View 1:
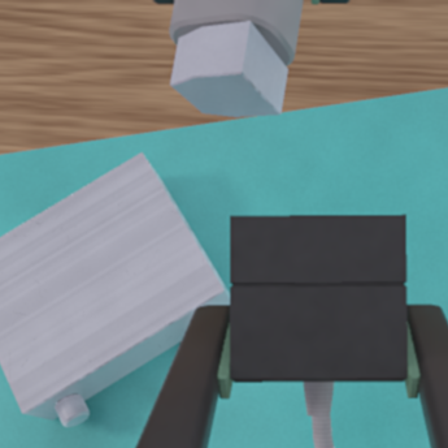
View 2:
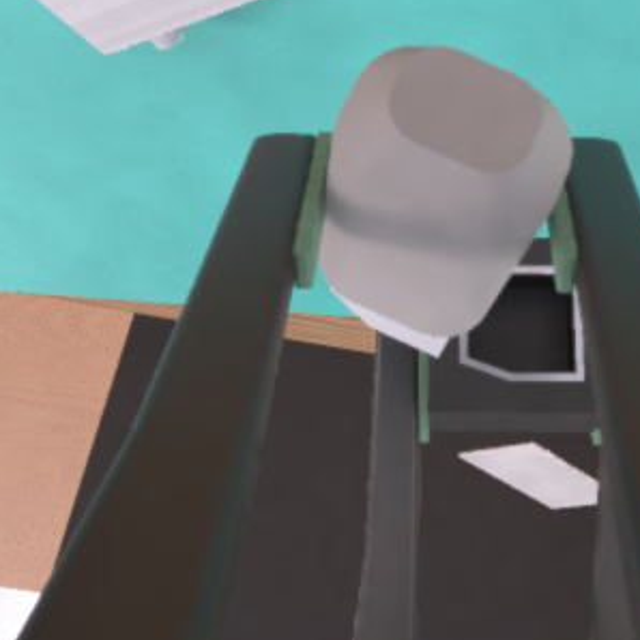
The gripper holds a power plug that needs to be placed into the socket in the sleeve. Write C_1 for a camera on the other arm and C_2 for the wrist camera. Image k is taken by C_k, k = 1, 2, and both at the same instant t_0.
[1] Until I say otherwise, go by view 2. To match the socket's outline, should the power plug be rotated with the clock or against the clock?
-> against
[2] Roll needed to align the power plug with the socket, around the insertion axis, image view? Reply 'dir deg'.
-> ccw 22.5
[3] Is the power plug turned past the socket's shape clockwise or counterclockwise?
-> clockwise
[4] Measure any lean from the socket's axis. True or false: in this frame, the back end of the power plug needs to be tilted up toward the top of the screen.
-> False
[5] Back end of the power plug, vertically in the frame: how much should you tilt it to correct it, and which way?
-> 4.8°, down
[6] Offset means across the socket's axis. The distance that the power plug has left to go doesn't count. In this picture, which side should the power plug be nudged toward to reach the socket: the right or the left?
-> It should be nudged toward the right.
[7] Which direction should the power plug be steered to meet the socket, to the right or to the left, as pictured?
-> It should be steered to the right.
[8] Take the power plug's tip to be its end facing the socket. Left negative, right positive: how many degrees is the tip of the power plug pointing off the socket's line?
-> -8.5°
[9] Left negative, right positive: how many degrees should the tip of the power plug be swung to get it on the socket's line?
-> 8.5°
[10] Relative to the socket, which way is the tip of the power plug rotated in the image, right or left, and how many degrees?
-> Left, 8.5 degrees
